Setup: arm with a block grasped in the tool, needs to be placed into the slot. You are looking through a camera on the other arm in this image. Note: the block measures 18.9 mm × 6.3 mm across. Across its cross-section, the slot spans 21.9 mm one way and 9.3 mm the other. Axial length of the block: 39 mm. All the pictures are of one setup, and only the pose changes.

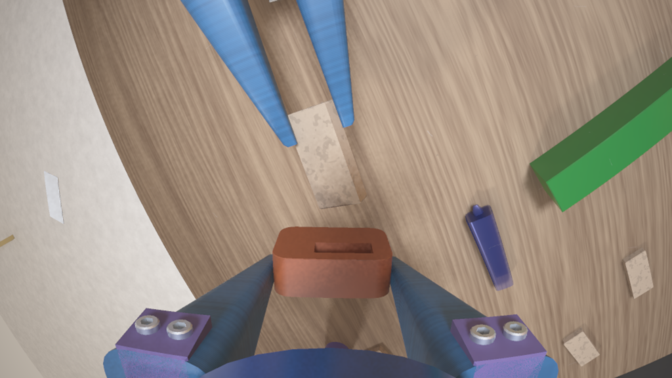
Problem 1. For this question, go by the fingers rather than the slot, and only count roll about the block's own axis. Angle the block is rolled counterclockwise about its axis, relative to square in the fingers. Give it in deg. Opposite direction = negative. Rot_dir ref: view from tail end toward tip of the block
-28

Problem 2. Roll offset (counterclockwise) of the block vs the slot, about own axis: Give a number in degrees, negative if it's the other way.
-30

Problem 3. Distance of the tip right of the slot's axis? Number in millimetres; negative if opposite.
-0.5

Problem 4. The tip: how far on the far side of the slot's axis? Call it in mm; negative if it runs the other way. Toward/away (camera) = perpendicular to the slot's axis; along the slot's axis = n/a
+8.5

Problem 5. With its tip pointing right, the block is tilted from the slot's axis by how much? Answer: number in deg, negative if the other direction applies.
+21

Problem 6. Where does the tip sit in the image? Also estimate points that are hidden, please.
(343, 203)

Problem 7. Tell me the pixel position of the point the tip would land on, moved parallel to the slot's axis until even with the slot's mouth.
(342, 239)

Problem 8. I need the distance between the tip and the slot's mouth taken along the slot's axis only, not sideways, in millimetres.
15.0 mm

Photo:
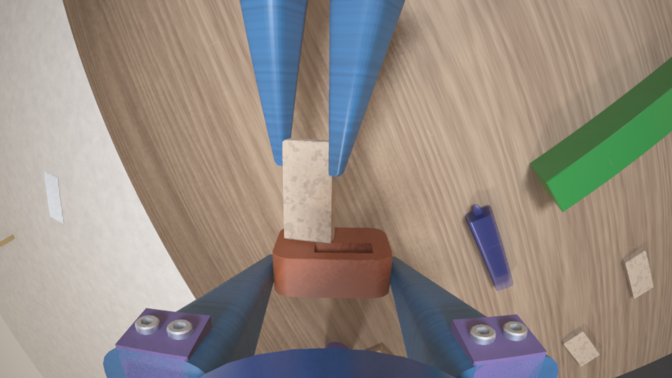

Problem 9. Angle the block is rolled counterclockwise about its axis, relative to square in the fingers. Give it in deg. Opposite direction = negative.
+17

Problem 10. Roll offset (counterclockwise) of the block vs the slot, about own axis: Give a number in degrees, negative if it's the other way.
-13

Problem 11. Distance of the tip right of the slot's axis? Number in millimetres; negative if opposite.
-13.2

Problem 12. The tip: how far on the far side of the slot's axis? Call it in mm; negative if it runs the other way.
+7.0

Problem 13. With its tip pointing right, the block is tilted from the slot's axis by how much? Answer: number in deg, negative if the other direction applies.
0

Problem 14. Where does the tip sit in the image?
(309, 238)

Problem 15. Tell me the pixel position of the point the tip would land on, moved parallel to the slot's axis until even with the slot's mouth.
(309, 240)

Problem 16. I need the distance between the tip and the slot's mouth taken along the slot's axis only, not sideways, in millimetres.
0.6 mm
